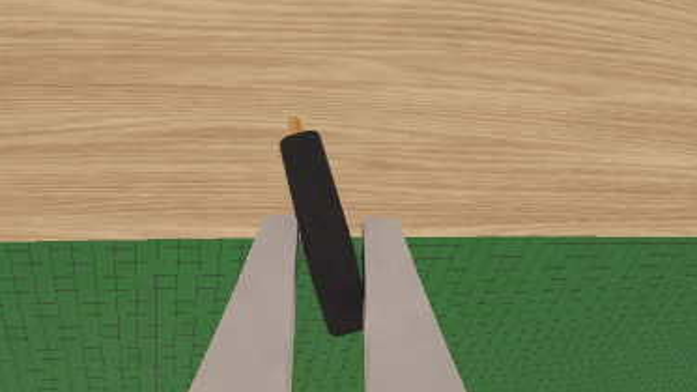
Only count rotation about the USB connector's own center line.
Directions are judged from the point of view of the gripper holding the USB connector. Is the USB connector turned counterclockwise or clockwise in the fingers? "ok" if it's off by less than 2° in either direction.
Counterclockwise
